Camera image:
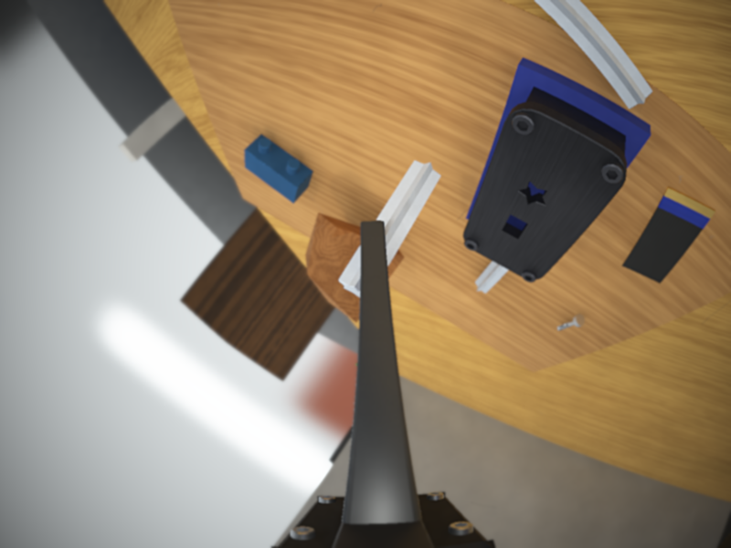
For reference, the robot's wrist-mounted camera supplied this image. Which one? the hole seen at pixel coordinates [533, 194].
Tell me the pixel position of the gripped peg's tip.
[426, 169]
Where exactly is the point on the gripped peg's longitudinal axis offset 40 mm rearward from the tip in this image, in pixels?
[364, 272]
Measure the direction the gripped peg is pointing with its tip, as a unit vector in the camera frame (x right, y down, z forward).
[0.50, -0.83, 0.25]
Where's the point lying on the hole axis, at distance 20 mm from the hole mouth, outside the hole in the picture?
[515, 237]
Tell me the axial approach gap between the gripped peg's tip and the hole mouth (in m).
0.0124 m
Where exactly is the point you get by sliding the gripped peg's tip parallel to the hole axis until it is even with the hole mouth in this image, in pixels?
[442, 148]
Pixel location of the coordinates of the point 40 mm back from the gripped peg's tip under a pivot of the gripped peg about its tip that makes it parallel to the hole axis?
[359, 263]
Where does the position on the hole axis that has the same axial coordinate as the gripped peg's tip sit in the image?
[523, 220]
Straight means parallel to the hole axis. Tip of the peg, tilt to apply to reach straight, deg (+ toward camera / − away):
-7°
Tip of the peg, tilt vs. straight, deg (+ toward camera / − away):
7°
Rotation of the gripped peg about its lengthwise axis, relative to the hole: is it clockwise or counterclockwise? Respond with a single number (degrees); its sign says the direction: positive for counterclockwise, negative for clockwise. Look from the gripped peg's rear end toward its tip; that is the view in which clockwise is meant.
24
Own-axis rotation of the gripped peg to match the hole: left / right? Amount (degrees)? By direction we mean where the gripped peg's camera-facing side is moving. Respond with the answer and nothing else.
right, 24°
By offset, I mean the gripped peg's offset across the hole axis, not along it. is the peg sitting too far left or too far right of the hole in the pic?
too far left
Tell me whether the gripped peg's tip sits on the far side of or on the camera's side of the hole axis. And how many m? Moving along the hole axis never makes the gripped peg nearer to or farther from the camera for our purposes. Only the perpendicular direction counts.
far side, 0.0027 m
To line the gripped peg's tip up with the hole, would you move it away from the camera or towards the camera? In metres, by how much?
towards, 0.0027 m
